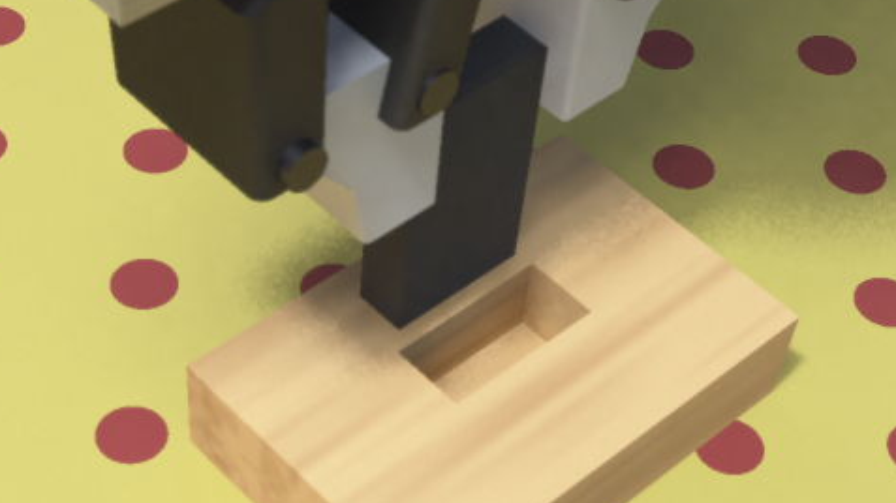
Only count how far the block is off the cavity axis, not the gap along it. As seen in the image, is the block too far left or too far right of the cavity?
Too far left

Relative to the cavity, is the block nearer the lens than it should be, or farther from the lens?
Farther
